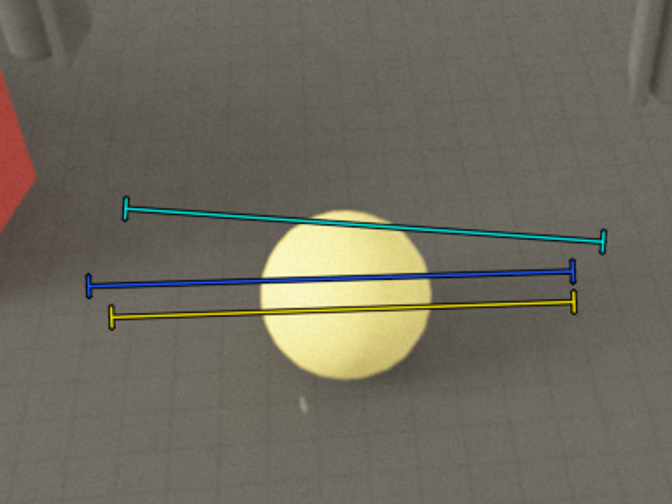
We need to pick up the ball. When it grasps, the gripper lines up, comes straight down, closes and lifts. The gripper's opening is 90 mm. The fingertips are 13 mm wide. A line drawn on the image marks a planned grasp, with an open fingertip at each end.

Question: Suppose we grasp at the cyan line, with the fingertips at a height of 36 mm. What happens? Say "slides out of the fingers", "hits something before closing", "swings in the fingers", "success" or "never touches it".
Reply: never touches it
